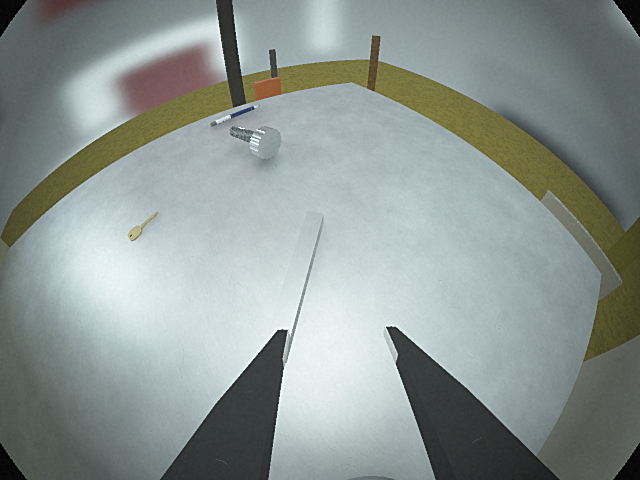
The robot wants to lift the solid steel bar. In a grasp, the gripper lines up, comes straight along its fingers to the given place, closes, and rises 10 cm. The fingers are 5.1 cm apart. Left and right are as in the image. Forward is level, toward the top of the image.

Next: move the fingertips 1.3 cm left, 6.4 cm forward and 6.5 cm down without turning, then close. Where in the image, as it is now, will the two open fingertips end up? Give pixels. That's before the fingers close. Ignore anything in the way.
(287, 280) and (343, 280)

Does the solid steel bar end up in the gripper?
No
